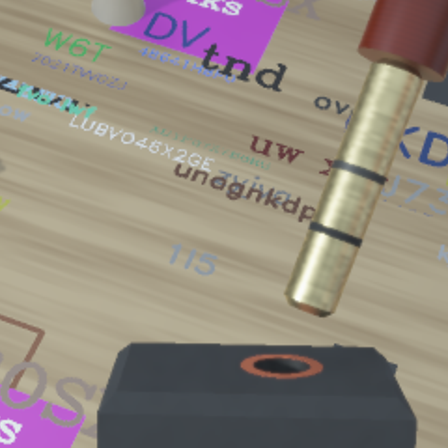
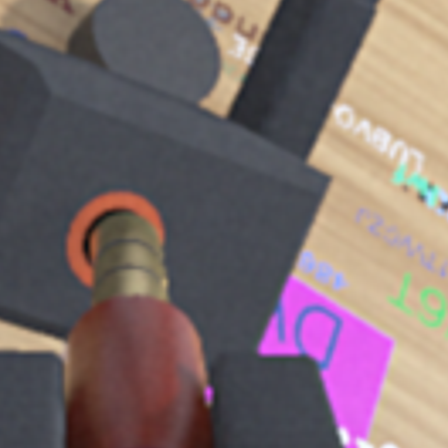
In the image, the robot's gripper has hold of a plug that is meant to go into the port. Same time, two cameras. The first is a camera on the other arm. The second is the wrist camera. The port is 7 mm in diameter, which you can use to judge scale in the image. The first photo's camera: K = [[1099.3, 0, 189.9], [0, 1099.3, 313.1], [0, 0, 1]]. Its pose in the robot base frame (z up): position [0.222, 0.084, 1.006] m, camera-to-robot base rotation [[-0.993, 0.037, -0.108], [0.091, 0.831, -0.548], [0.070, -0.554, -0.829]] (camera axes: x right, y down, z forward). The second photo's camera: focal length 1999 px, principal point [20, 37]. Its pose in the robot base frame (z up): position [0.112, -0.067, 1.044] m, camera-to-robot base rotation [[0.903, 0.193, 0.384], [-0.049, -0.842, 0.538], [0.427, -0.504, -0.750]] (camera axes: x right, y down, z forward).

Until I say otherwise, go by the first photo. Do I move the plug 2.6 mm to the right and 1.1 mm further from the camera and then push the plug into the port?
No. That move goes the wrong way. Swing the plug's back end 19° to the left and 10° nearer to the camera, pivoting on its tip. Shift the plug 2.6 mm to the left and 1.1 mm further from the camera. Then slide it straight in.
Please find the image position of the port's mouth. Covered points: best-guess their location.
[281, 365]
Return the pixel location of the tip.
[306, 310]
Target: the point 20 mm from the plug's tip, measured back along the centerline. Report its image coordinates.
[368, 148]
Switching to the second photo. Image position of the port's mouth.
[115, 241]
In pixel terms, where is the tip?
[126, 242]
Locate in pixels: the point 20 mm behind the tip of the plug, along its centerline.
[130, 315]
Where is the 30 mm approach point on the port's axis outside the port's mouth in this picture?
[251, 347]
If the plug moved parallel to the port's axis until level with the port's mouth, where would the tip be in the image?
[97, 221]
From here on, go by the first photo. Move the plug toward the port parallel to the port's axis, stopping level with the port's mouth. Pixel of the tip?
[303, 369]
